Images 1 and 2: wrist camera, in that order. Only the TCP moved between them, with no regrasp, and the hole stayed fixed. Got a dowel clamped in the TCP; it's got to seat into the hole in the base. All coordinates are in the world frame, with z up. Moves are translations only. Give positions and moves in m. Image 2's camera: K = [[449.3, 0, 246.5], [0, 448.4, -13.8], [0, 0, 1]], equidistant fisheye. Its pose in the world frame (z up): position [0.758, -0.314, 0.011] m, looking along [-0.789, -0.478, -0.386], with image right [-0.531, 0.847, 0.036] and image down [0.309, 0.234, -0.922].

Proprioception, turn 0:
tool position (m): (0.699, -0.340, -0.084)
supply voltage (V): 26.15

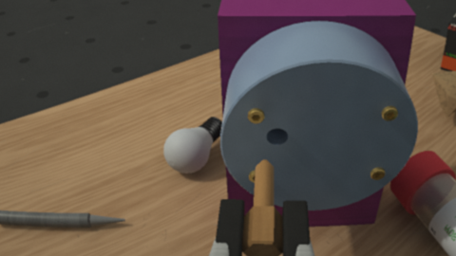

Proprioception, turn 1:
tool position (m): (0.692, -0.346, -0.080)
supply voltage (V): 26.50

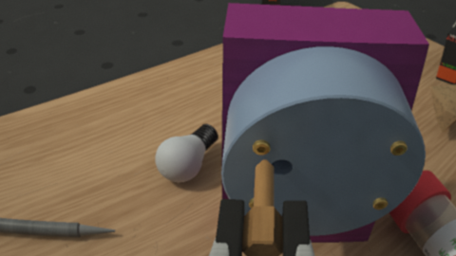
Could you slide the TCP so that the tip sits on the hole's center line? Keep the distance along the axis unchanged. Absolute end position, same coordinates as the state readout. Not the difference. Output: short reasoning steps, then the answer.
Now at (0.692, -0.346, -0.080)
Move by (-0.003, 0.004, -0.004)
x: 0.692 - 0.003 = 0.689
y: -0.346 + 0.004 = -0.342
z: -0.080 - 0.004 = -0.084
Answer: (0.689, -0.342, -0.084)
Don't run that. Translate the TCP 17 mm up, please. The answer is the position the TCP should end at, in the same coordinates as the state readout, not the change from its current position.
(0.692, -0.346, -0.063)
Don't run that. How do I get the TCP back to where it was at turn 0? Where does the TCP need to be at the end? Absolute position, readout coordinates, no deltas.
(0.699, -0.340, -0.084)
